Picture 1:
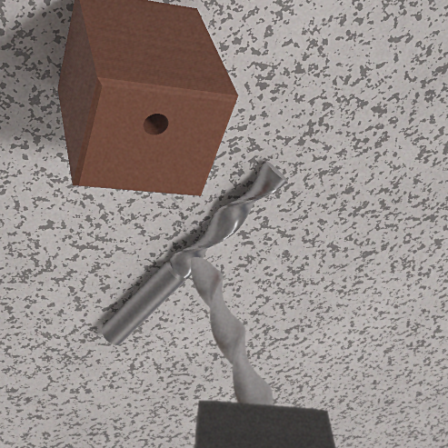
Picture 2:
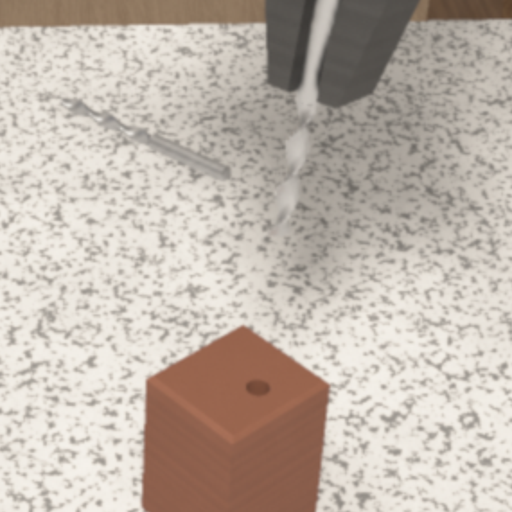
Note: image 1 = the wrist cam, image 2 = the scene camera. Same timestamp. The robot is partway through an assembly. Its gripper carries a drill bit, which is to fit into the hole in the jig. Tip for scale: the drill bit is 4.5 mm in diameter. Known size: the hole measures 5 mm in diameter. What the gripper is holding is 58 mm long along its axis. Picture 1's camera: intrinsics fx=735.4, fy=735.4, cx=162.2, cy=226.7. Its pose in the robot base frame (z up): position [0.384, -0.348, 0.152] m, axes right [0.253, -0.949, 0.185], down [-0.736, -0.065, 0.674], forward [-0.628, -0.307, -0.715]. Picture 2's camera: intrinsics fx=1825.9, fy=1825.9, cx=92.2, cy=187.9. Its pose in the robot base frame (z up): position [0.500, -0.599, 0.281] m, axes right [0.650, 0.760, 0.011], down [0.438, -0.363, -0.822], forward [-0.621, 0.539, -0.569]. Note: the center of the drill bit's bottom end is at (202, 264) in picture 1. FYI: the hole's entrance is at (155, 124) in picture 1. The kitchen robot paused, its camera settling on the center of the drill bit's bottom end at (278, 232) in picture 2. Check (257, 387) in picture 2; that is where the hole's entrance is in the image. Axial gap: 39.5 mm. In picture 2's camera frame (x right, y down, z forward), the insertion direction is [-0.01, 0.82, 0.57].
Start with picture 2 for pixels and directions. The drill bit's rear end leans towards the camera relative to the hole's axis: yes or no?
Yes
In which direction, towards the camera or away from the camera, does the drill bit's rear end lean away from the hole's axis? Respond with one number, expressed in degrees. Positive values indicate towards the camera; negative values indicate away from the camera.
4
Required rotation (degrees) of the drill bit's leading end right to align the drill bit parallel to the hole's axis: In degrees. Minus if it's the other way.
6
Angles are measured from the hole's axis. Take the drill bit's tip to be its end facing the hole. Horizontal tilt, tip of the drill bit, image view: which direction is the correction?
Right
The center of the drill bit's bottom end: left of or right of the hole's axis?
Right
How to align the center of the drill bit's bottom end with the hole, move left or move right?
Left
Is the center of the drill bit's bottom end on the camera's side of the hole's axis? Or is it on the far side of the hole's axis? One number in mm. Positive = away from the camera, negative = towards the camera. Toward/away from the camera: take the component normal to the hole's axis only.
-0.8
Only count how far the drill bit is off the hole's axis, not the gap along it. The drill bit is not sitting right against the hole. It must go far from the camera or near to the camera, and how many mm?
Far from the camera, by 0.8 mm.
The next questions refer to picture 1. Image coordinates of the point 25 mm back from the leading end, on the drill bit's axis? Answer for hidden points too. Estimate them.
(251, 388)
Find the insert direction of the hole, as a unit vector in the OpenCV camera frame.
[-0.19, -0.67, 0.72]
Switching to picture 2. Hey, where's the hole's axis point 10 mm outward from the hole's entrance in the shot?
(261, 349)
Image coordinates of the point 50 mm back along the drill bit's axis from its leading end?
(326, 14)
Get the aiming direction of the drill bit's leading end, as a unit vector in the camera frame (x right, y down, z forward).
[-0.10, 0.77, 0.63]
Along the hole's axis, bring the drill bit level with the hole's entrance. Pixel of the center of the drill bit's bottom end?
(265, 390)
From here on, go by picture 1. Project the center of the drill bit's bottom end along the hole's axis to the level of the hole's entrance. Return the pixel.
(155, 117)
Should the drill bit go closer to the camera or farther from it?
Farther
